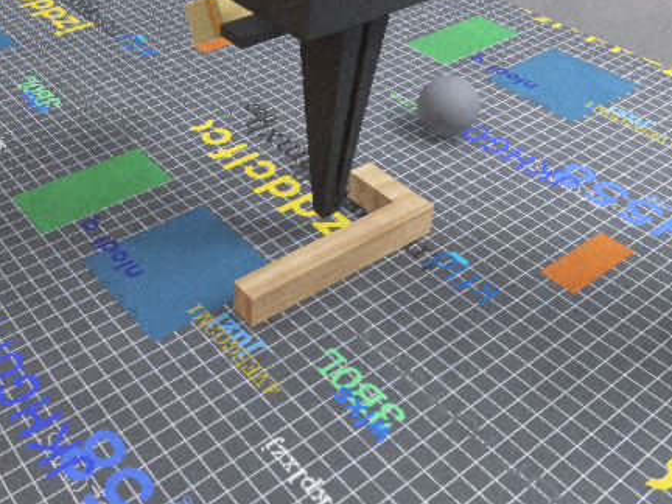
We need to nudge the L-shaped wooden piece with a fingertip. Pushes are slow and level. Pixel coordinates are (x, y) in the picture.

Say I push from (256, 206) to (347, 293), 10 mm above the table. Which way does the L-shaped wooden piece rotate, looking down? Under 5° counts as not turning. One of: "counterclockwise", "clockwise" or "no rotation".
counterclockwise
